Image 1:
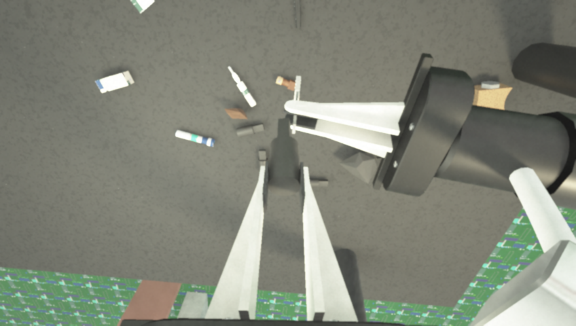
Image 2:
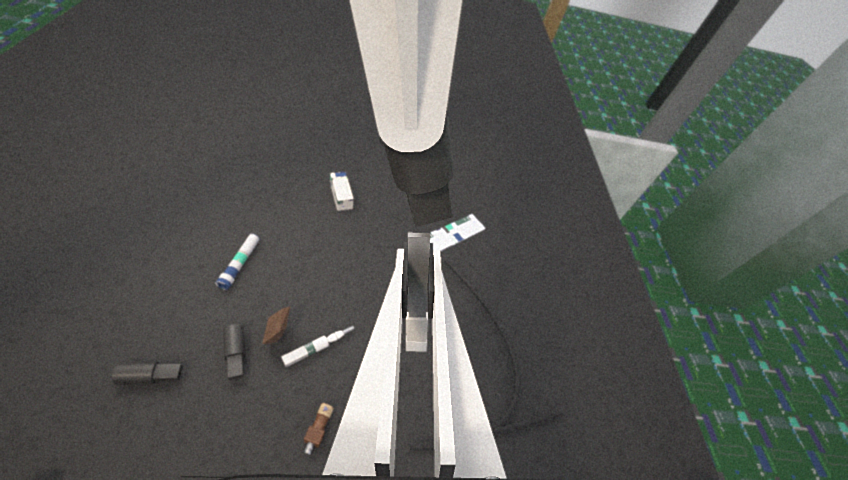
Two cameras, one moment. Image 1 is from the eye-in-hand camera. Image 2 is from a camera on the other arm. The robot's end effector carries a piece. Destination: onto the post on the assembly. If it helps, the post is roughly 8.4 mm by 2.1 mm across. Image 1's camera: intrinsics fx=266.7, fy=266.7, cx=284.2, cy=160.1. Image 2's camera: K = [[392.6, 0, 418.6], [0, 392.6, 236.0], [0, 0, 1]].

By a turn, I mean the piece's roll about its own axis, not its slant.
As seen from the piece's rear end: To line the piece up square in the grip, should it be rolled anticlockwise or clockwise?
clockwise
